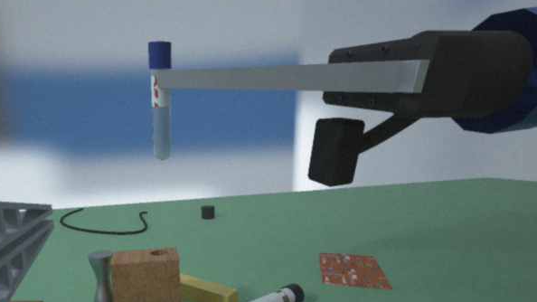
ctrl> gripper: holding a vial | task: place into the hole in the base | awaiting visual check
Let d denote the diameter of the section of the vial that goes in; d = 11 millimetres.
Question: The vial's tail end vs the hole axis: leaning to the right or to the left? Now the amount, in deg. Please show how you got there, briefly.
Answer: Leading end at (162, 159)
50 mm back along its center line: (160, 75)
If it were straight, that would be at (157, 77)
The difference has a component of 2.4 px to the right
At about 1.65 px/mm, that's 2.4 / 1.65 = 1.5 mm
Its tail end leans asin(1.5 / 50) = 2° that way, so its leading end points to the left
So: 2° right
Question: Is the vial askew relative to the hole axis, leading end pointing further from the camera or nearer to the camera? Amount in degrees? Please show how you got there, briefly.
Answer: If it were straight, the vial would be seen about 88° from end-on
It's seen about 77° from end-on
Its tail end leans 88 - 77 = 11° nearer to the camera, so its leading end points further from the camera
So: 11° further
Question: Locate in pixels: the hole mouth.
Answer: (159, 252)
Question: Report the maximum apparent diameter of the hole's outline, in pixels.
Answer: 18
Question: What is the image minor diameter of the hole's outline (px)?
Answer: 6
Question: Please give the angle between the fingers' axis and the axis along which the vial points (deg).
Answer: 90
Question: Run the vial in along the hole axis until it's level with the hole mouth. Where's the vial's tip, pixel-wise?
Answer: (167, 251)
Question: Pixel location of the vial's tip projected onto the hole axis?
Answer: (153, 160)
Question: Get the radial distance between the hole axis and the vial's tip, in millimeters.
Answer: 6.3
